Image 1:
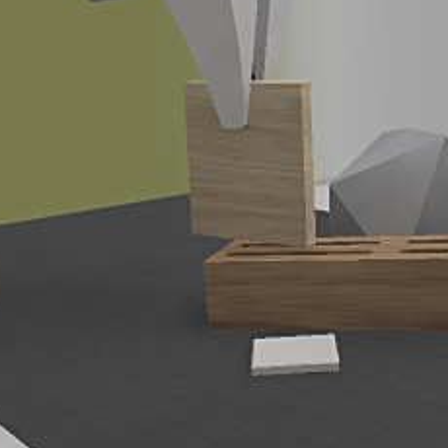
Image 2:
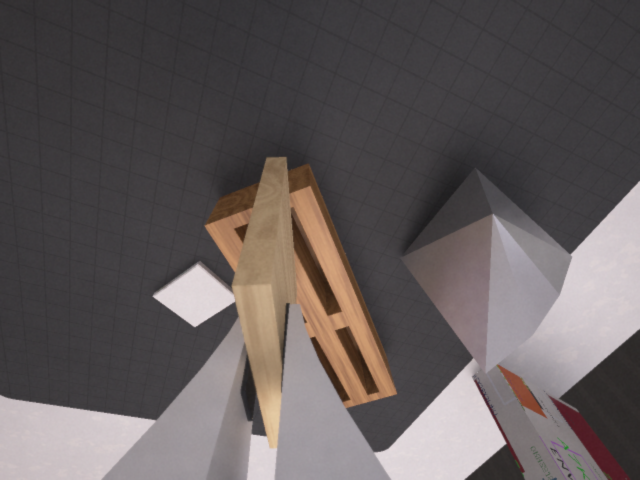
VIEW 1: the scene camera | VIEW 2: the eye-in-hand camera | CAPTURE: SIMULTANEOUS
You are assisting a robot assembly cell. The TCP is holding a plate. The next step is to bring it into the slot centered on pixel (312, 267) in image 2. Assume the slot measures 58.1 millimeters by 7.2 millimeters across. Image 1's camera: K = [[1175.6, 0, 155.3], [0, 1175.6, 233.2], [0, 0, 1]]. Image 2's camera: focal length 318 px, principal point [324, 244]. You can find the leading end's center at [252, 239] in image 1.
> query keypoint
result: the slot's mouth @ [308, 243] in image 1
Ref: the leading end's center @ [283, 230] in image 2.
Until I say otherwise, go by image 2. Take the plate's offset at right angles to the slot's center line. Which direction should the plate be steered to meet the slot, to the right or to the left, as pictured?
It should be steered to the right.

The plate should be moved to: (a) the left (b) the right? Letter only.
b

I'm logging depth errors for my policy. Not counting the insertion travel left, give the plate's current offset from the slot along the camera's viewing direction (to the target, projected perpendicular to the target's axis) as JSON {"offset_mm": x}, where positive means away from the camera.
{"offset_mm": -19.5}

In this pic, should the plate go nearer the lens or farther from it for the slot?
Farther

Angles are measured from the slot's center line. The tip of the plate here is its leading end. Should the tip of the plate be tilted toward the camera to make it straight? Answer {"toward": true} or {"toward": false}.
{"toward": false}

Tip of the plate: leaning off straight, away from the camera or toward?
Toward

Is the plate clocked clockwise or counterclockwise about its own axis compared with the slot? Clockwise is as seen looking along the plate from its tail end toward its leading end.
Clockwise

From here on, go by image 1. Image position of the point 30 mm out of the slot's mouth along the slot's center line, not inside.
[302, 170]

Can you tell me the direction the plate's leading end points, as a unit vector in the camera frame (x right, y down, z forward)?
[0.06, 0.98, 0.21]

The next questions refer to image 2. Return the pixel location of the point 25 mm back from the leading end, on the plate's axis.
[280, 271]

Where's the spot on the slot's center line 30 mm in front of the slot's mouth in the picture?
[315, 318]

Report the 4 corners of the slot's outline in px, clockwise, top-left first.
[275, 213], [293, 206], [342, 311], [327, 316]

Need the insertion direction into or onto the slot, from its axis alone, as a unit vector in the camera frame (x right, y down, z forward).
[-0.06, -0.52, 0.85]

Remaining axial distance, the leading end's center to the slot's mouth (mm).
2.9 mm

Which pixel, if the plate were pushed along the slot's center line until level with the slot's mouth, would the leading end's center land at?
[284, 226]

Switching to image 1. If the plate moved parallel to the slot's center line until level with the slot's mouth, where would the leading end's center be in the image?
[252, 246]
